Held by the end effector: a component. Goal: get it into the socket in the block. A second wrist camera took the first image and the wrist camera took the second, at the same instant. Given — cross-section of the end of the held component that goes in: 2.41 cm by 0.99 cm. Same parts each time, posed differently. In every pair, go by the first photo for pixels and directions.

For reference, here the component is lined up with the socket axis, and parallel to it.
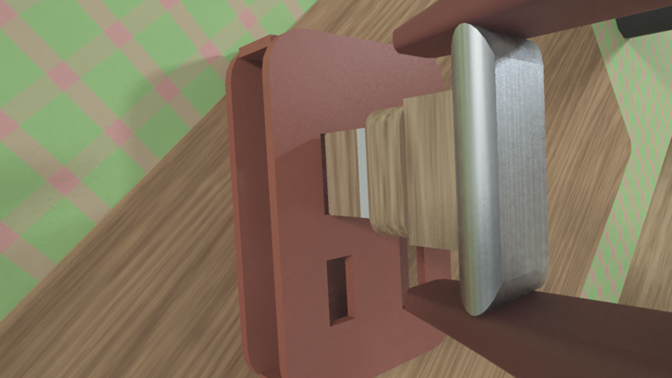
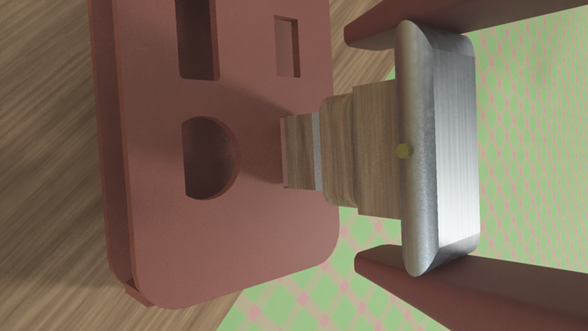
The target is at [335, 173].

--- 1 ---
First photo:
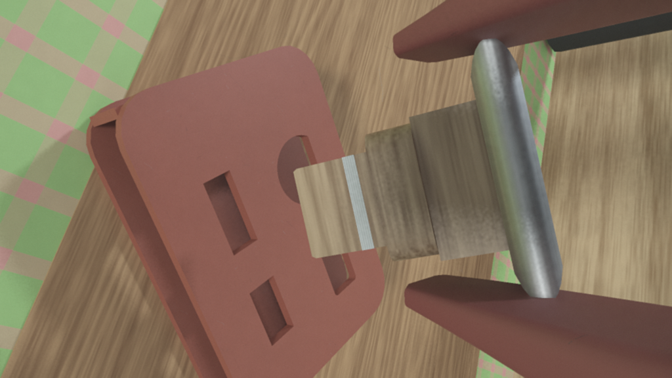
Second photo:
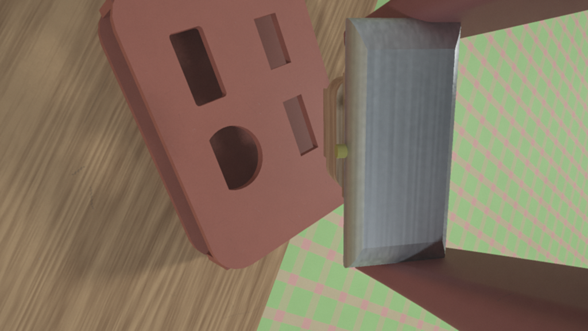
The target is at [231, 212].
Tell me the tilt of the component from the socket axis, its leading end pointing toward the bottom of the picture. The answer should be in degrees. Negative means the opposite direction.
+11
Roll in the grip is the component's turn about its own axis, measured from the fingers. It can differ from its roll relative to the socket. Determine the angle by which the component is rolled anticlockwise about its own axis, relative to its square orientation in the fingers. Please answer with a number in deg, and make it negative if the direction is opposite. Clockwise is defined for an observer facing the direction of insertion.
0
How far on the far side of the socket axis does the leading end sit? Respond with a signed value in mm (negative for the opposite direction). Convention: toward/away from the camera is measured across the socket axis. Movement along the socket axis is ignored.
+5.4
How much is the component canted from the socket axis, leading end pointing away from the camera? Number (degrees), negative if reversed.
-24

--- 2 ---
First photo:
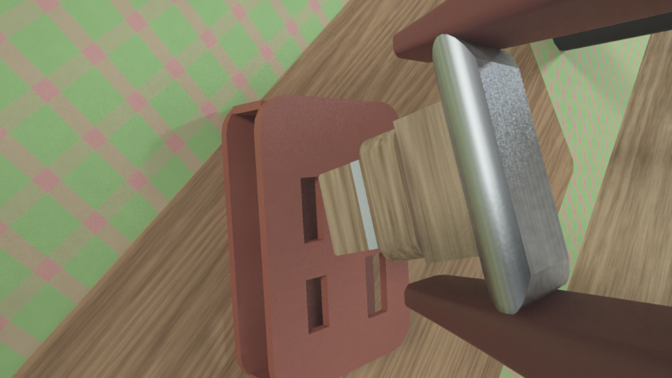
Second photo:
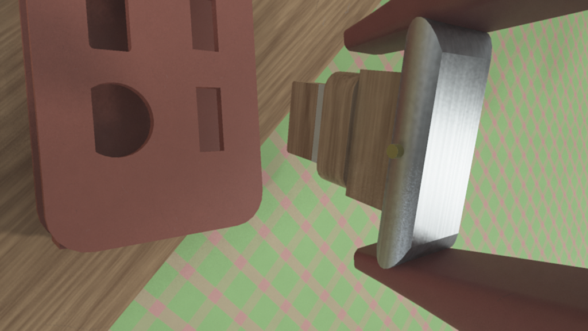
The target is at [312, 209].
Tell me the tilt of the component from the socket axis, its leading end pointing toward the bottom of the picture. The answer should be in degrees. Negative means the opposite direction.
+13
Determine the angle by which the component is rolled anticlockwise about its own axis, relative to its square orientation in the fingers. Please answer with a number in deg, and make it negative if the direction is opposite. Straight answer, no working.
0
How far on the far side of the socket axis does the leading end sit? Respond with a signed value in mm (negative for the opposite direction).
-18.2
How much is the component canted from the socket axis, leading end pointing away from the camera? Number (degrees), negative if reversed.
+1

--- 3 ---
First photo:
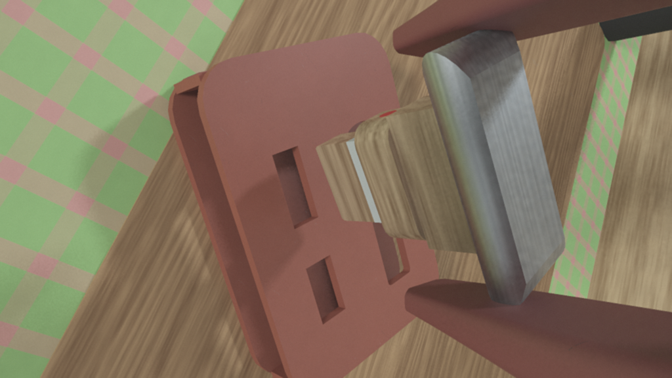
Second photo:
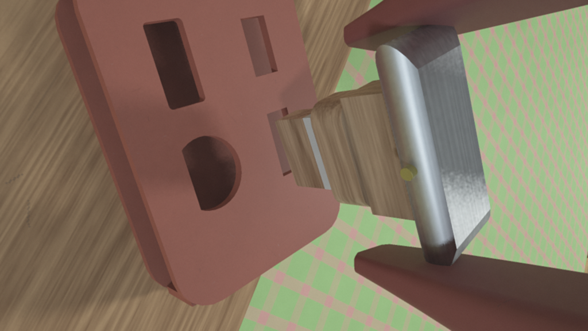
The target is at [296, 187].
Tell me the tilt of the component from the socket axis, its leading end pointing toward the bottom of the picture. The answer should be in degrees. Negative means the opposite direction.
+1
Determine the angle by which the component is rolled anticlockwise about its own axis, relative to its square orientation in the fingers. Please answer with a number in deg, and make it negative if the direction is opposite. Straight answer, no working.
+21
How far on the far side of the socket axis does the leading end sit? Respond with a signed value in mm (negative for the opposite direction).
+6.7
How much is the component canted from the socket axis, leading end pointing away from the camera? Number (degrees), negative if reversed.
0
